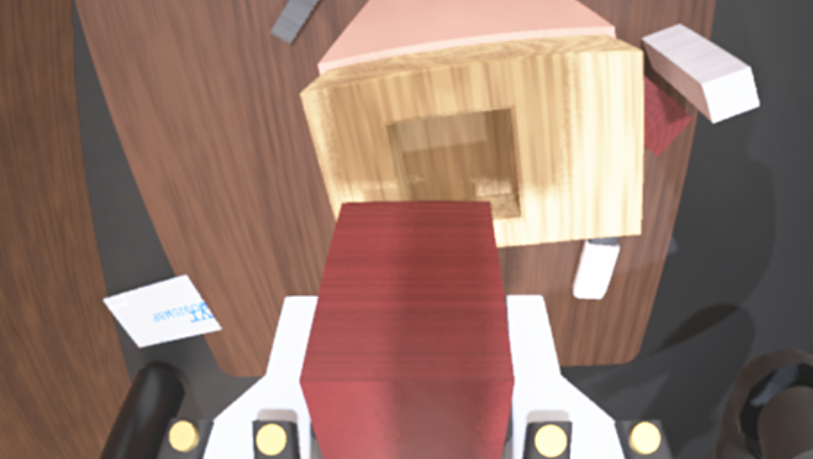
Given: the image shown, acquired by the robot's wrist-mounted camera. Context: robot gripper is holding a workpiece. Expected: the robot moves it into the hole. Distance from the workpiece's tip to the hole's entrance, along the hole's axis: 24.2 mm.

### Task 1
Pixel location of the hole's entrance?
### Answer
(456, 173)

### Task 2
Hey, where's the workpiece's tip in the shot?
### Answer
(417, 259)

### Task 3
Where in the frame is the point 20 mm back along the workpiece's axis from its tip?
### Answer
(414, 329)

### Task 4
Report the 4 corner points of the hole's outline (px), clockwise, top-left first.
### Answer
(385, 126), (510, 109), (521, 219), (408, 233)

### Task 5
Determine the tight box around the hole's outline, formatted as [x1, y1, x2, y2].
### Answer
[385, 109, 521, 233]

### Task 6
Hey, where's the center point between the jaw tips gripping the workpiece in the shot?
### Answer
(414, 316)

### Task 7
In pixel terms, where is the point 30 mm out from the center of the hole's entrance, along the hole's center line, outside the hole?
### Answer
(458, 232)

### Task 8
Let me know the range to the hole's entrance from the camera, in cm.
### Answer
12.5 cm

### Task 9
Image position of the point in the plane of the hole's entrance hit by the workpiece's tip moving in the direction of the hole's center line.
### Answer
(422, 208)

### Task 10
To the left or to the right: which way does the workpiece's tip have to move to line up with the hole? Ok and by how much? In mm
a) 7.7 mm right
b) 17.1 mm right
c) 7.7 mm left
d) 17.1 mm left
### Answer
a

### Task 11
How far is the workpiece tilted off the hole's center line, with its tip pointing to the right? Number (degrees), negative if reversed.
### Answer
-2

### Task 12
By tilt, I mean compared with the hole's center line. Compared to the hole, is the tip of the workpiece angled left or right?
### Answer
Left.

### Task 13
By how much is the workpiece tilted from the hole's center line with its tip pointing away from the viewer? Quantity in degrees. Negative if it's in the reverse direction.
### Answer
-7

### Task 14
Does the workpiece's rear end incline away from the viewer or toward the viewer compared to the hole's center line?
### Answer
Away

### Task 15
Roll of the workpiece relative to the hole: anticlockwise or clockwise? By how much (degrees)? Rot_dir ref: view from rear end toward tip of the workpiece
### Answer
9 degrees clockwise

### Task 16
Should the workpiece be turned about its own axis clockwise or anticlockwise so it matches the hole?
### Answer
Anticlockwise

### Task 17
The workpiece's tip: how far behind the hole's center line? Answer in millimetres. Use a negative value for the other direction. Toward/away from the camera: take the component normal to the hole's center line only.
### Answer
9.6

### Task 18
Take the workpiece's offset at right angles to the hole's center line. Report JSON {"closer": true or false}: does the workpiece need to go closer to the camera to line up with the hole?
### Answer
{"closer": true}
